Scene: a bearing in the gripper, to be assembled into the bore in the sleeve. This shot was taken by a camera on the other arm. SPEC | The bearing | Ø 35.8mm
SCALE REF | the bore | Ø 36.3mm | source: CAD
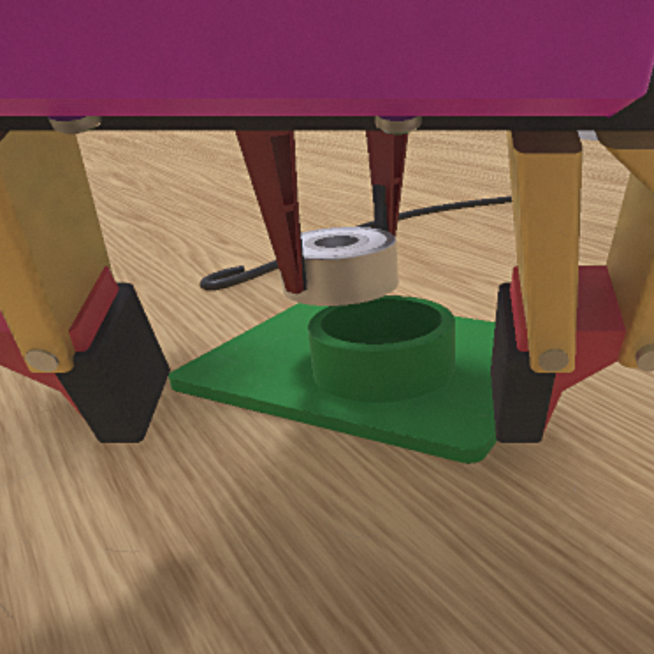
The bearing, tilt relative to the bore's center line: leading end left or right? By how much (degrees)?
1 degree right

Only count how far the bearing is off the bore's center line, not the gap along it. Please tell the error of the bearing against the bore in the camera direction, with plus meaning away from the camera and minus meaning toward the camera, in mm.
+12 mm

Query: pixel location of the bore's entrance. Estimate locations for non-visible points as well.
(381, 319)

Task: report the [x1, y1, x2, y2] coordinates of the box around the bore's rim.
[320, 299, 441, 344]

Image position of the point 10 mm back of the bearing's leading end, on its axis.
(337, 253)

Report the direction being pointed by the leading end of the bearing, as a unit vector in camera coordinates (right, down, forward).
[0.04, 0.88, 0.47]

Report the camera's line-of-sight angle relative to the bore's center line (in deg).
68

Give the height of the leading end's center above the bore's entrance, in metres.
0.007

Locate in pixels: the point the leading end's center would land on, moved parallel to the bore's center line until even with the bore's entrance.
(343, 307)
